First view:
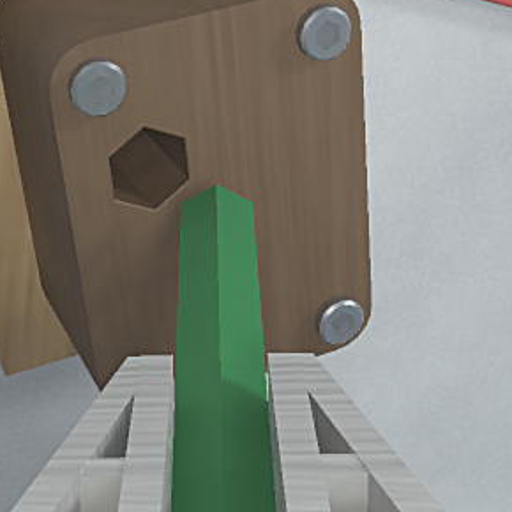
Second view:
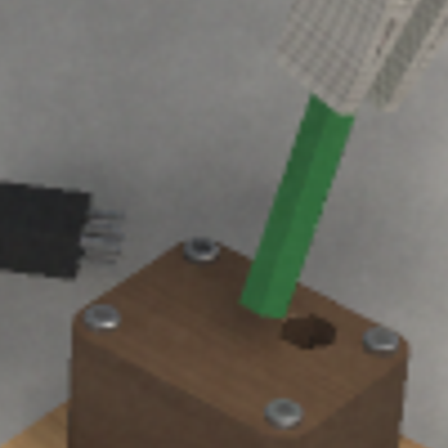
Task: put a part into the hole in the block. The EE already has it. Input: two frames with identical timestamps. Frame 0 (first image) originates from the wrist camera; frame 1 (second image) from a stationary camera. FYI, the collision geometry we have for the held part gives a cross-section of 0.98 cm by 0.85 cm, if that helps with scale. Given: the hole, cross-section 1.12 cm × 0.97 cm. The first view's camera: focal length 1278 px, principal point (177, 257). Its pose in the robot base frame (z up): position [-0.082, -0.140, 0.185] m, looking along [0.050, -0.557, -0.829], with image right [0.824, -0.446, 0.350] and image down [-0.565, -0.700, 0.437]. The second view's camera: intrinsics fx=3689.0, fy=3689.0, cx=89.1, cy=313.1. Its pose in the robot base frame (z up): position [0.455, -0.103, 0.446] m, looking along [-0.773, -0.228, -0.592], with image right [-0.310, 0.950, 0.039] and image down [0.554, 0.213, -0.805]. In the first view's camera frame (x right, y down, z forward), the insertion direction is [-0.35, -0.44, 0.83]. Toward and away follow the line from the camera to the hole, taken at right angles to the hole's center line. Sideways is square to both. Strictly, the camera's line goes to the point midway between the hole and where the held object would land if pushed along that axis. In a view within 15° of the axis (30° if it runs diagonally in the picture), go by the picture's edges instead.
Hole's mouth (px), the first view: (150, 169)
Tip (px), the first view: (217, 221)
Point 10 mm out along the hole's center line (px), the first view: (179, 203)
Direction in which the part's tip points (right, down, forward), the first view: [0.02, -0.47, 0.88]
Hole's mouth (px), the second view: (308, 331)
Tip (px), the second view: (263, 306)
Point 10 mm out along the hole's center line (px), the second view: (312, 286)
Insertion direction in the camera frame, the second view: [-0.04, 0.81, 0.59]
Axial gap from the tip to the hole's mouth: 6 mm
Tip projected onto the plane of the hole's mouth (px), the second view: (261, 331)
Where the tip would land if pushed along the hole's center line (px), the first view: (200, 202)
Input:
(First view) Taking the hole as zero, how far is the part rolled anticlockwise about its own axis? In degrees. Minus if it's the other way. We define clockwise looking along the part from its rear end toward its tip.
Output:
-5
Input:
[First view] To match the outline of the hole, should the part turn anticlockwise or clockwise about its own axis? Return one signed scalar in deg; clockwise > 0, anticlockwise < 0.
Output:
-5
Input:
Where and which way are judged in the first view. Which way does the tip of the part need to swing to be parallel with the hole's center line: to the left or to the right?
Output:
Left
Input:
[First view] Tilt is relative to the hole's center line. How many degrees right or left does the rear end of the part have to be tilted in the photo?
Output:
17° right.
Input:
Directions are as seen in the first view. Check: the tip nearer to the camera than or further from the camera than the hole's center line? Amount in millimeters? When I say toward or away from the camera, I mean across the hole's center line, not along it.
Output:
8 mm further
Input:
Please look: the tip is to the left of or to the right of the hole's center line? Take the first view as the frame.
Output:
Right
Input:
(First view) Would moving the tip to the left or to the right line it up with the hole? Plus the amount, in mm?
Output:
2 mm left
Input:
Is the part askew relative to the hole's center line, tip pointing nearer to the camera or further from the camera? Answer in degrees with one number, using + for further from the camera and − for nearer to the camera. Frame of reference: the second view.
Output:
-17
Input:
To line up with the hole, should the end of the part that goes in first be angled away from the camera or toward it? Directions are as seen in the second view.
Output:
away
